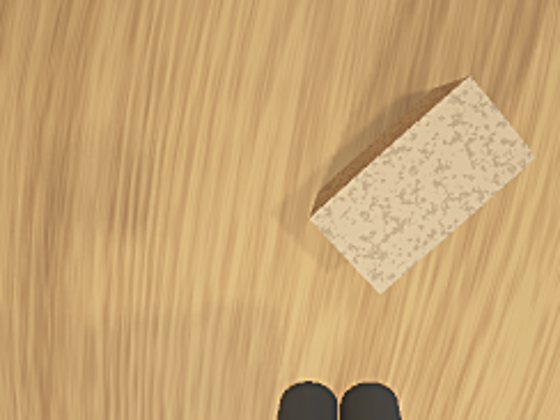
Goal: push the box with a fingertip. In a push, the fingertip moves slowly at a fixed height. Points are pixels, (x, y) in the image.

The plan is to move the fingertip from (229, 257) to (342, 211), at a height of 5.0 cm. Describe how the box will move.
It slides along with almost no turn.
